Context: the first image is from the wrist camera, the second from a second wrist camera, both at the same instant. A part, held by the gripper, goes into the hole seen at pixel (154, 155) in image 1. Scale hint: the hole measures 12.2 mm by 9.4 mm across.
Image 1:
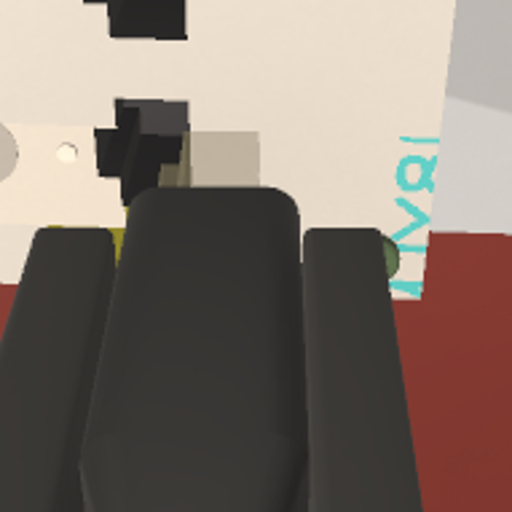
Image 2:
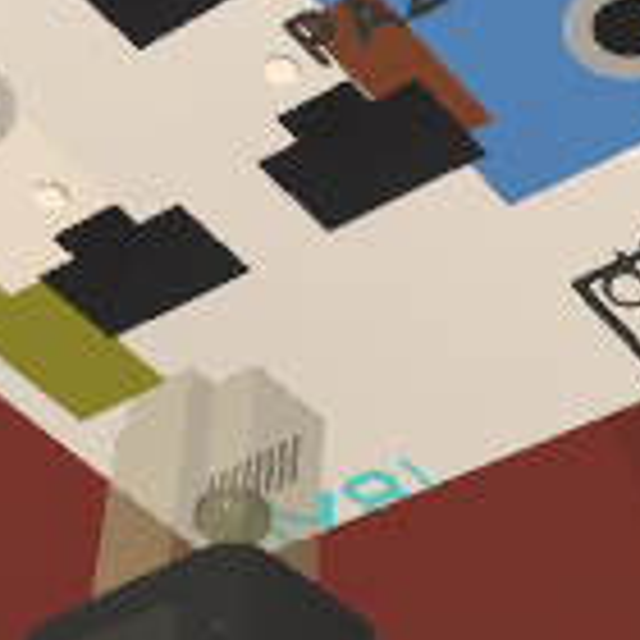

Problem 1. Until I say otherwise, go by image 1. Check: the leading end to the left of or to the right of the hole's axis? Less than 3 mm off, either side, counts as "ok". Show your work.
Leading end at [222, 186], hole at [154, 155]
Gap along the axis ≈ 7.9 mm
Pushed straight in, it lands at [228, 144]
Its miss has a component of 71.3 px right
Scale that way ≈ 10.22 px/mm
Offset = 71.3 / 10.22 = 7.0 mm
=> Right
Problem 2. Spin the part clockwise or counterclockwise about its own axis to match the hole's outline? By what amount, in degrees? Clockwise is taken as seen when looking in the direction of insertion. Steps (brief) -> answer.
Across its leading end, its midline runs from [175, 186] to [270, 186]
Matched to the hole, that would run from [175, 186] to [270, 187]
So it's rolled about 1° counterclockwise
=> Clockwise, 1°
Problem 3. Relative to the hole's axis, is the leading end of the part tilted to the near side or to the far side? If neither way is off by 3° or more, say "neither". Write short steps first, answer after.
If it were straight, the part would be seen about 32° from end-on
It's seen about 30° from end-on
Its tail end leans 32 - 30 = 2° to the near side, so its leading end points to the far side
=> neither
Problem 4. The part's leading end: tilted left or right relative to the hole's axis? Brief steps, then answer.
Leading end at [222, 186]
30 mm back along its center line: [208, 400]
If it were straight, that would be at [190, 408]
The difference has a component of 15.1 px right
At about 14.11 px/mm, that's 15.1 / 14.11 = 1.1 mm
Its tail end leans asin(1.1 / 30) = 2° that way, so its leading end points left
=> Left
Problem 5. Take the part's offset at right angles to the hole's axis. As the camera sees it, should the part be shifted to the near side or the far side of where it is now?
the far side
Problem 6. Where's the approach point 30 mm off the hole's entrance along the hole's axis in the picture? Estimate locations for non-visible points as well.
[106, 349]
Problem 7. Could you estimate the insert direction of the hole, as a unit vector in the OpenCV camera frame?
[0.04, -0.59, 0.80]
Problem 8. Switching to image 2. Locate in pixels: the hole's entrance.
[143, 273]
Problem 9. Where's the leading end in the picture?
[220, 424]
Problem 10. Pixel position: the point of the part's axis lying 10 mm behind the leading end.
[206, 559]
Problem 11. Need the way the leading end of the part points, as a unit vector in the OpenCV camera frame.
[0.01, -0.69, 0.73]
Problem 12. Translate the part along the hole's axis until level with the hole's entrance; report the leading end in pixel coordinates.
[235, 330]
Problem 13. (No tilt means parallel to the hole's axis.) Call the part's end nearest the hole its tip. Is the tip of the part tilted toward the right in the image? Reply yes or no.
no
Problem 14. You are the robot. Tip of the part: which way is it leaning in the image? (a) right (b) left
b
